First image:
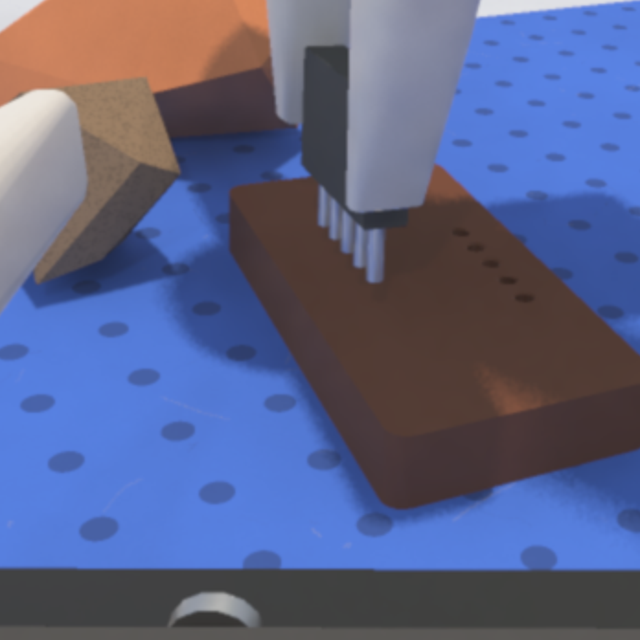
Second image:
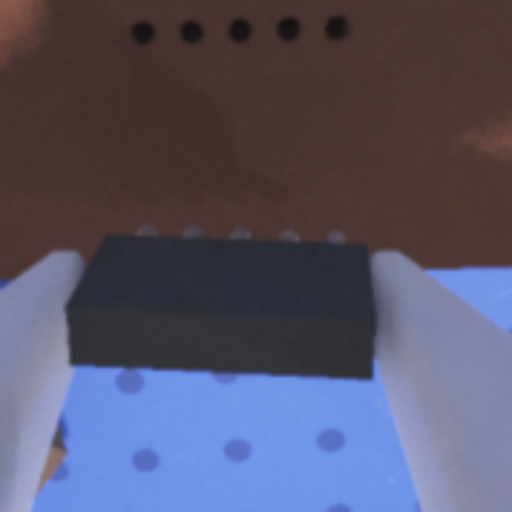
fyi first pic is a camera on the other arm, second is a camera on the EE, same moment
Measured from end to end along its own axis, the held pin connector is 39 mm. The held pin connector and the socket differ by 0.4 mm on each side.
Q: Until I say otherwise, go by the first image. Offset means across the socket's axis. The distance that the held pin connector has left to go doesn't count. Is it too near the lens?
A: Yes
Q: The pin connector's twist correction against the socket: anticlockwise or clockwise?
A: The twist correction is anticlockwise.
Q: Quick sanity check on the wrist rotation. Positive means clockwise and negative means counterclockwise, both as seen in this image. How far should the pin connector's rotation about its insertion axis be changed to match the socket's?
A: -2°
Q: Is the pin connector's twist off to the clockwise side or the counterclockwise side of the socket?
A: clockwise
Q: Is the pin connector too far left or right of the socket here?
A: left
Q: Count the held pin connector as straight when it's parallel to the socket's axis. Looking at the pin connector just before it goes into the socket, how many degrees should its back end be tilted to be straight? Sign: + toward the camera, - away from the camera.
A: +6°
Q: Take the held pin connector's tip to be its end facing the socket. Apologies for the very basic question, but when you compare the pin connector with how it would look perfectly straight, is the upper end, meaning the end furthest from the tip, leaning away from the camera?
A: Yes
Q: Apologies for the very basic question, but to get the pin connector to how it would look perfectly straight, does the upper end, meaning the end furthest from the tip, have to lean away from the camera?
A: No
